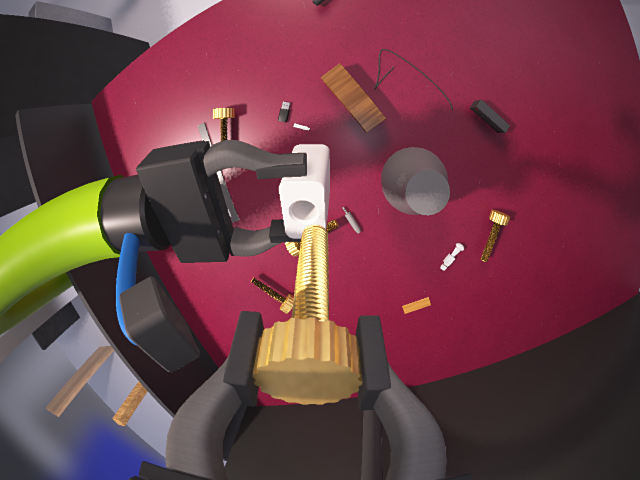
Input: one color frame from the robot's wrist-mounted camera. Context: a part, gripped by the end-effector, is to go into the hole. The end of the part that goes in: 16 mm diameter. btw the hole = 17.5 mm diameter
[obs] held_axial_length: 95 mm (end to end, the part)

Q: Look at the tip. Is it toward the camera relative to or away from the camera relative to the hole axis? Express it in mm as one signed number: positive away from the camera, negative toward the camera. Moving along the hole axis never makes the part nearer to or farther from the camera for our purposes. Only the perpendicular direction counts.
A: -5.4
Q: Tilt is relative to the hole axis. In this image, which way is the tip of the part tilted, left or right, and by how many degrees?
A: Left, 2 degrees
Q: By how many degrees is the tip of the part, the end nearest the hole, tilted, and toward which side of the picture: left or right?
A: 2° to the left
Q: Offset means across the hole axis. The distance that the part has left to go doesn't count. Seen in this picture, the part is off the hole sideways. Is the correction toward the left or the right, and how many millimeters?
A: Toward the left, 9.3 mm
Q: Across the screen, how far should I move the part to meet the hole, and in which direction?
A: 9.3 mm to the left
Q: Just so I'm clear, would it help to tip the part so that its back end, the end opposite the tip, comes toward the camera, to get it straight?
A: No
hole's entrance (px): (303, 212)
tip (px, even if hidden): (315, 234)
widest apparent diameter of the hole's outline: 26 px
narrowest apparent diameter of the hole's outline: 20 px
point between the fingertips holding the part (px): (309, 329)
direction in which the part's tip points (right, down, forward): [-0.01, -0.58, 0.82]
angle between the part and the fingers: 0°
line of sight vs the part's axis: 33°
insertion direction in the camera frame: [0.05, -0.71, 0.70]
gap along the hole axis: 25.6 mm
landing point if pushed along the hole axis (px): (318, 208)
